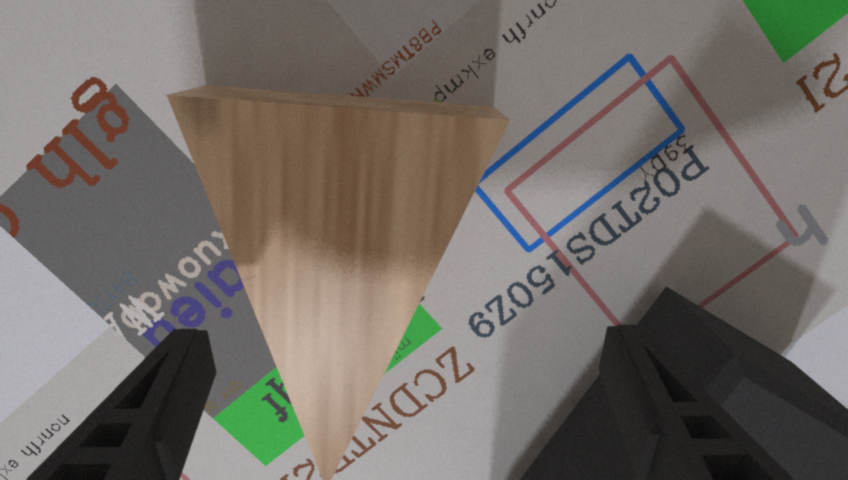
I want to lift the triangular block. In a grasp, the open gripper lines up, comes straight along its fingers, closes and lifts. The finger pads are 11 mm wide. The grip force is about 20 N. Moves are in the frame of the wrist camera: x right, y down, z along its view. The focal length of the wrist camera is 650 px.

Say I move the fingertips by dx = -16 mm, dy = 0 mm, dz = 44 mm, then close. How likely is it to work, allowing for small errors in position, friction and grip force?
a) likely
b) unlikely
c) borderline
a

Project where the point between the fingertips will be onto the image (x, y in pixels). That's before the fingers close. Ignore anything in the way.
(352, 318)

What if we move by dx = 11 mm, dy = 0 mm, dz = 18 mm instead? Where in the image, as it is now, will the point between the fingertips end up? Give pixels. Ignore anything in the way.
(461, 334)

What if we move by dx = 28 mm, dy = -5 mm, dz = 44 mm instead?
(518, 300)

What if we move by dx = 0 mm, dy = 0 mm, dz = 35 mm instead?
(412, 325)

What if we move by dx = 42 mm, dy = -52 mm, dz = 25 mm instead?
(594, 106)

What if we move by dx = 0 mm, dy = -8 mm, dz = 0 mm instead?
(408, 307)

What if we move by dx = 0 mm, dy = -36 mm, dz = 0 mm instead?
(408, 161)
